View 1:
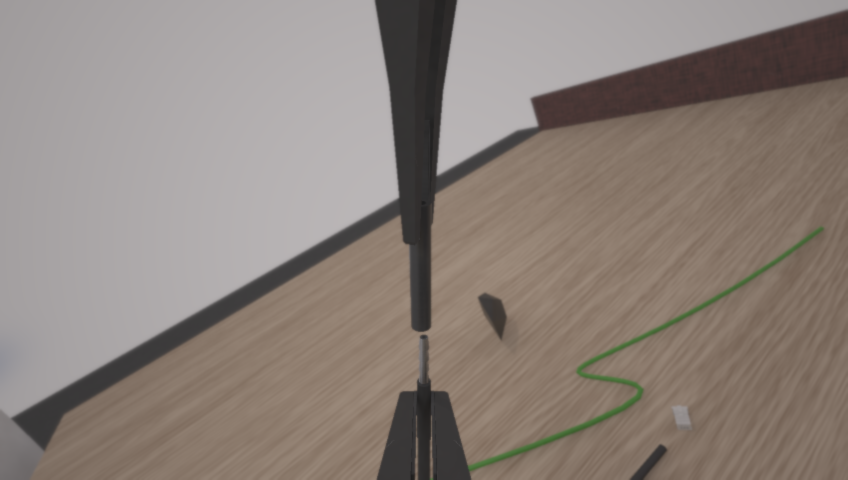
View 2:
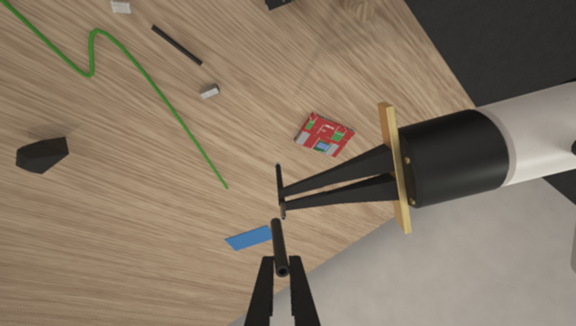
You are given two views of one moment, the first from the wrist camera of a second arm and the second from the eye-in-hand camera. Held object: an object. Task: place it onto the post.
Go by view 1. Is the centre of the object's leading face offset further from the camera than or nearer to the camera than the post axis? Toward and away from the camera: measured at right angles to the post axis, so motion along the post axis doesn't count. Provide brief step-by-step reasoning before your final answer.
View 1: leading end at (421, 326), post at (423, 336)
View 2: leading end at (275, 222), post at (283, 218)
Let g be the gap along the axis, d the offset away from view 1's camera, and s the offset to the right in view 1
s ≈ -1.0 mm
In view 1 it looks 4.1 mm out along the axis: 0.81 g + 0.59 d = 4.1
In view 2 it looks -6.2 mm across the axis (right is positive): -0.98 d - 0.19 s = -6.2
Solving: g = 0.3 mm, d = 6.5 mm
=> further

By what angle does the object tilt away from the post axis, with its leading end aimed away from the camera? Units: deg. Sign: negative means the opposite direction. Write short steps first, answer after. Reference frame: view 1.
Leading end at (421, 326)
30 mm back along its center line: (420, 257)
If it were straight, that would be at (421, 255)
The difference has a component of 1.6 px nearer to the camera
At about 1.16 px/mm, that's 1.6 / 1.16 = 1.4 mm
Its back end leans asin(1.4 / 30) = 3° that way, so its leading end points further from the camera
=> 3
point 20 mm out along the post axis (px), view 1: (423, 289)
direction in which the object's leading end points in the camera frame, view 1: [0.01, 0.91, 0.42]
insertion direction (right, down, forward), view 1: [0.00, 0.93, 0.38]
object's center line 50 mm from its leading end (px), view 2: (282, 270)
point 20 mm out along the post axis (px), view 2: (285, 234)
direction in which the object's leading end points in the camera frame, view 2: [-0.12, -0.34, 0.93]
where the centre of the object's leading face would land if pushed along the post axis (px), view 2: (275, 222)
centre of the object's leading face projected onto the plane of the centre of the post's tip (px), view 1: (421, 326)
